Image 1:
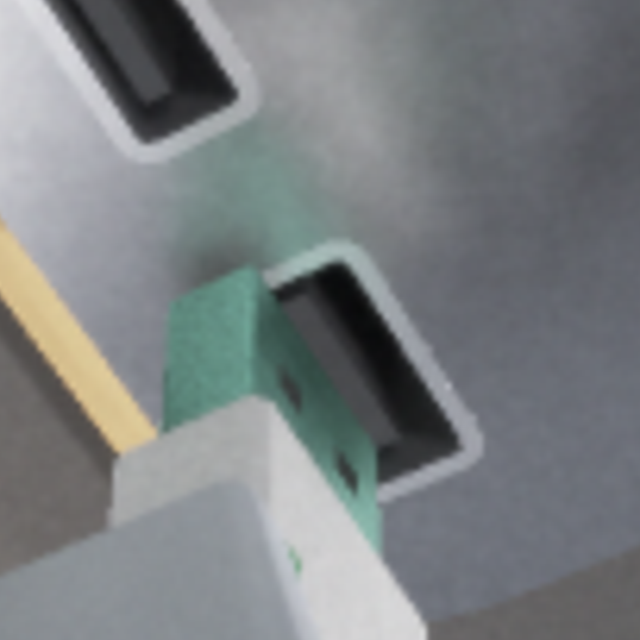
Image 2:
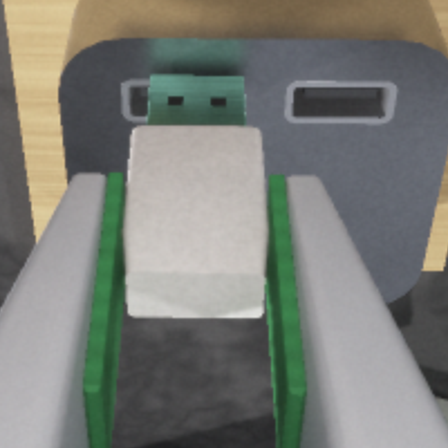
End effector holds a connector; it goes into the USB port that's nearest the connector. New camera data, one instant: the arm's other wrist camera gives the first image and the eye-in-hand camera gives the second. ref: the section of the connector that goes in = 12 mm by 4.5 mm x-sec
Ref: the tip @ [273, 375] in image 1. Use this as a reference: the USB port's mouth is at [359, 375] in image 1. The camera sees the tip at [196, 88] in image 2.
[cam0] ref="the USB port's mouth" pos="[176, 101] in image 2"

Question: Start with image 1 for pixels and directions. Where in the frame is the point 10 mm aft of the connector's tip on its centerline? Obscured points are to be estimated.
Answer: [273, 511]
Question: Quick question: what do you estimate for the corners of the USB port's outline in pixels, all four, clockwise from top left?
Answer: [246, 299], [343, 254], [467, 448], [373, 488]
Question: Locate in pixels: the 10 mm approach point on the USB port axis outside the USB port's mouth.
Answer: [365, 510]
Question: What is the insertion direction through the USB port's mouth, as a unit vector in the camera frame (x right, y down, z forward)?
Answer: [0.02, -0.59, 0.80]
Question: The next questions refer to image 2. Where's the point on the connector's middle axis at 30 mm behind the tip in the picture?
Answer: [195, 259]
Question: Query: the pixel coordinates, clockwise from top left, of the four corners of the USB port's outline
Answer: [128, 85], [223, 86], [223, 116], [129, 115]
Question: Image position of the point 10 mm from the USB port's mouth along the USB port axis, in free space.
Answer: [174, 149]
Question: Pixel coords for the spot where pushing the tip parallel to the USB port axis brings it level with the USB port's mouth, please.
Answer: [196, 82]
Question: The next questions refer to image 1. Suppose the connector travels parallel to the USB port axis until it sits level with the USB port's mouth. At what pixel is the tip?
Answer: [273, 359]
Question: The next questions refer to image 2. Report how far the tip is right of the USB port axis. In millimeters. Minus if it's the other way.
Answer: 3
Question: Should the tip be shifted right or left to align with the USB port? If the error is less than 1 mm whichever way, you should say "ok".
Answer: left
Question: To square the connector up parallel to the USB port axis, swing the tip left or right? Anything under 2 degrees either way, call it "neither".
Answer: neither
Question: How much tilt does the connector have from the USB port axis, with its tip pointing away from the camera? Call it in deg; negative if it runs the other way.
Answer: 0.0
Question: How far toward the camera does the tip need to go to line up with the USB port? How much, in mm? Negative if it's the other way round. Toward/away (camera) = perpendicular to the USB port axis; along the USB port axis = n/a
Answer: -3
